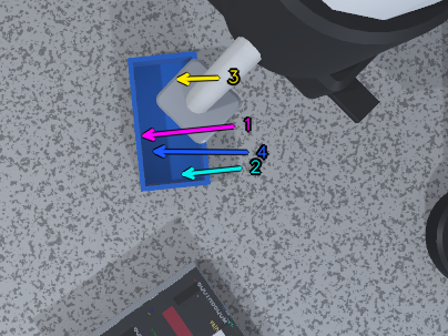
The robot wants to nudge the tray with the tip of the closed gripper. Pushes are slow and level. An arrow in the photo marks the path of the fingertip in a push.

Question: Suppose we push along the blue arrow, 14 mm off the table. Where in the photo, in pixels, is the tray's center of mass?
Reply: (168, 122)

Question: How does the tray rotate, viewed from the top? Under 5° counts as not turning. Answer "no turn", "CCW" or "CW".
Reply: CW
